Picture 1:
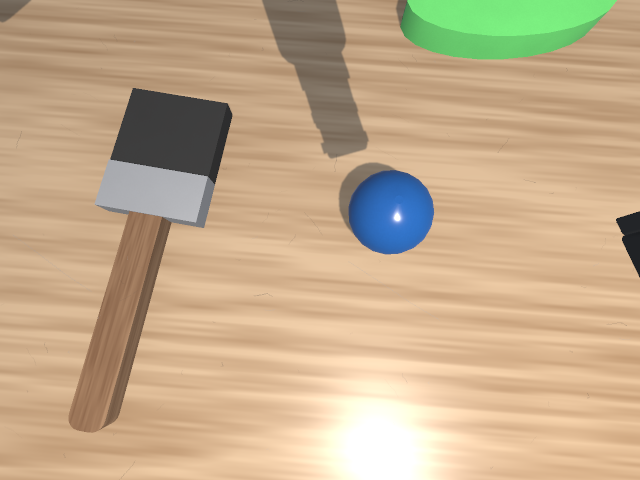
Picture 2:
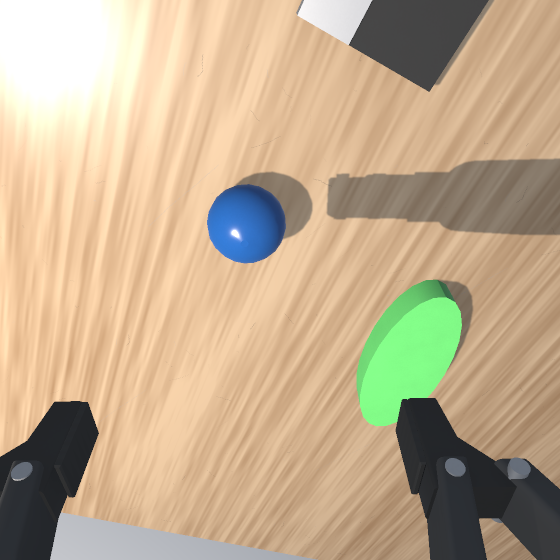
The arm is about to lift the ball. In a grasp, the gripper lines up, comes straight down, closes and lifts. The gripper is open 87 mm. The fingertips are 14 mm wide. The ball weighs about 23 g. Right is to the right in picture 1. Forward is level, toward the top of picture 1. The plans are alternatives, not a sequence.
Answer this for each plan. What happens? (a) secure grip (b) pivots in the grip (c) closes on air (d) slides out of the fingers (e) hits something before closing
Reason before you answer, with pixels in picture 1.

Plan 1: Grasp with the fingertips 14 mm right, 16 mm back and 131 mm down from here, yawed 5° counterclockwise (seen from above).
Open fingertips: (363, 155) and (439, 317)
Their height above the table: 25 mm
Way in: clear.
The fingers overlap it by 17 mm from their tips.
Width at the pads: 39 mm
Once gripped, the pads press on it about 10° from head-on.
Weight: about 23 g
Center of mass: (390, 212), 1 mm horizontally from the middle of where it's gripped
The pads can hold that.
Answer: a

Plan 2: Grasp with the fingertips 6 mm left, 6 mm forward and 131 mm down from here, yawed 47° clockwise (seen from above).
Open fingertips: (312, 263) and (398, 119)
Their height above the table: 25 mm
Way in: clear.
The fingers overlap it by 12 mm from their tips.
They meet a corner or a slope.
That's too steep for friction to hold.
Answer: d
